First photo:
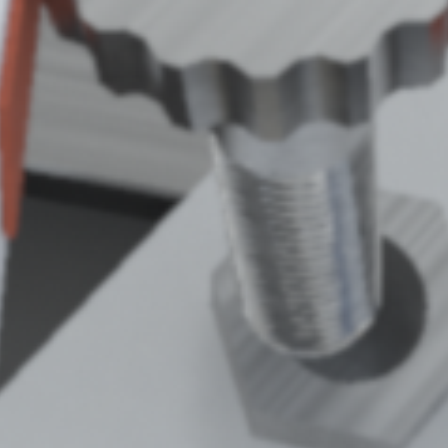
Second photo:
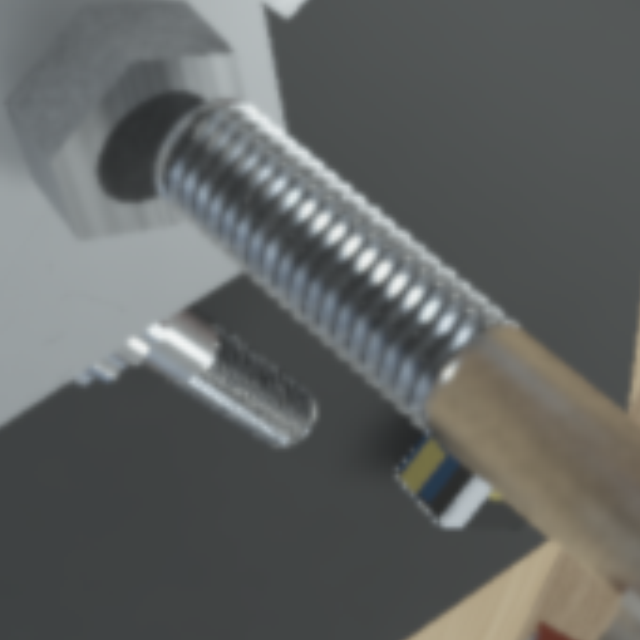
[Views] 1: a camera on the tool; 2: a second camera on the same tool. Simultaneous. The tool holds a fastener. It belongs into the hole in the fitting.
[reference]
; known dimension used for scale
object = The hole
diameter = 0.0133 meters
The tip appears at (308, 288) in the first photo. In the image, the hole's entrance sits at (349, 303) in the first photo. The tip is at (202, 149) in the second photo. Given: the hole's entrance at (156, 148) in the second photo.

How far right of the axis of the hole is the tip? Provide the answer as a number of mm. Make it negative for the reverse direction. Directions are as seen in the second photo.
3.2
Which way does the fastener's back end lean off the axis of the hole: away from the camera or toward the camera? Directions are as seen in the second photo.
Away
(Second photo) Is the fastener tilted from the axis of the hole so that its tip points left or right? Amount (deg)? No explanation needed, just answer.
Left, 6 deg
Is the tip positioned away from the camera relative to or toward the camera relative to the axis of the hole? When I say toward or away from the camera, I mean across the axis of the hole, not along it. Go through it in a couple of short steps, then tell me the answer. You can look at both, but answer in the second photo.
The second photo: tip at (202, 149), hole at (156, 148)
The first photo: tip at (308, 288), hole at (349, 303)
Let g be the gap along the axis, d the offset away from the second photo's camera, and s the offset to the right in the second photo
s ≈ 3.2 mm
In the second photo it looks 2.9 mm out along the axis: 0.77 g + 0.64 d - 0.01 s = 2.9
In the first photo it looks 0.4 mm out along the axis: 0.27 g + 0.94 d + 0.19 s = 0.4
Solving: g = 5.2 mm, d = -1.7 mm
Answer: Toward
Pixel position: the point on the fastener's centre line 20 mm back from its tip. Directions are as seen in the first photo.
(298, 193)
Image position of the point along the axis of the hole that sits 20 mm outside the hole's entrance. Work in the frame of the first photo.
(364, 231)
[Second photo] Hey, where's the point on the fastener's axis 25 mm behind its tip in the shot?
(380, 301)
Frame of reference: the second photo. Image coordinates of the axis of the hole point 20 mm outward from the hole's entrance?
(269, 277)
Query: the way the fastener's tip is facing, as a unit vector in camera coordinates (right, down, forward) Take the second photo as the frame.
[-0.74, -0.57, 0.37]
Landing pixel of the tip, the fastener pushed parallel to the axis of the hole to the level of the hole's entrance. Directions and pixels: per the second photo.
(173, 116)
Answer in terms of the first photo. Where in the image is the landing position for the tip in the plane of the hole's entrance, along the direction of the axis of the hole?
(306, 306)
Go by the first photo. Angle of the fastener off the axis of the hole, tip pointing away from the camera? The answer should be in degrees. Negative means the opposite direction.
-3
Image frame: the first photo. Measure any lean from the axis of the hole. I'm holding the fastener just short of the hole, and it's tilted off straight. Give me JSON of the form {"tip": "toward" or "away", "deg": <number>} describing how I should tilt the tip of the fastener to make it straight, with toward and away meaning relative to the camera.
{"tip": "away", "deg": 3}
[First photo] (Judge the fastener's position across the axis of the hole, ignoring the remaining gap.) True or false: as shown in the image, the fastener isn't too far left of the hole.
False
